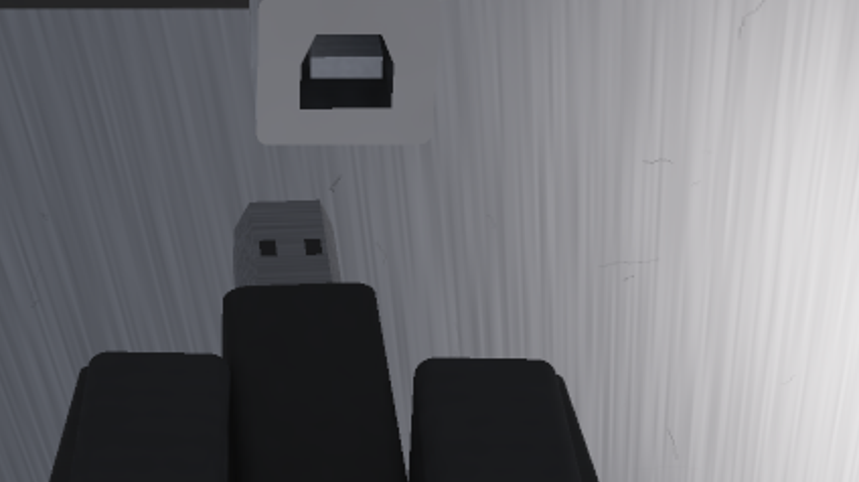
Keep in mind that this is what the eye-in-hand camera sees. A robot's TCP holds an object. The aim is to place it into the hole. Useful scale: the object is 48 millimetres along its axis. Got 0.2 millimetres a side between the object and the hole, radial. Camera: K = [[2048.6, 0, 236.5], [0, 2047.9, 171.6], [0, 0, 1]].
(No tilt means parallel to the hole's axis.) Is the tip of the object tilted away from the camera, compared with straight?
No
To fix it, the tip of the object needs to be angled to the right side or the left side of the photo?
It needs to be angled to the right side.
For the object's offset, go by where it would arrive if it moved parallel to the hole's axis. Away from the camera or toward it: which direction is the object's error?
Away from the camera.
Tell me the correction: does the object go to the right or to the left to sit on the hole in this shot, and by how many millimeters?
To the right, 6.8 millimeters
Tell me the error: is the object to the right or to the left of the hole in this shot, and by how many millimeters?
To the left, 6.8 millimeters
